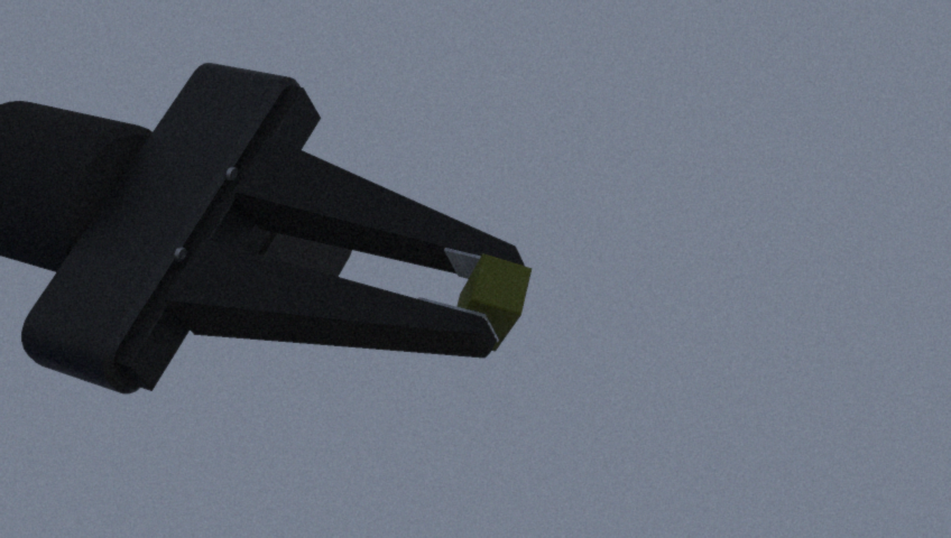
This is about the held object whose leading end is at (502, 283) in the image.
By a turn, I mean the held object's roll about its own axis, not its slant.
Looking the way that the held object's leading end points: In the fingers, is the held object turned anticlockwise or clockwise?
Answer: clockwise
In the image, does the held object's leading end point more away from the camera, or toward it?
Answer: toward
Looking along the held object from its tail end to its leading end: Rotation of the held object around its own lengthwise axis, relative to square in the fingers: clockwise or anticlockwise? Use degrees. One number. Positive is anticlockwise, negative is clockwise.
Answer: -12
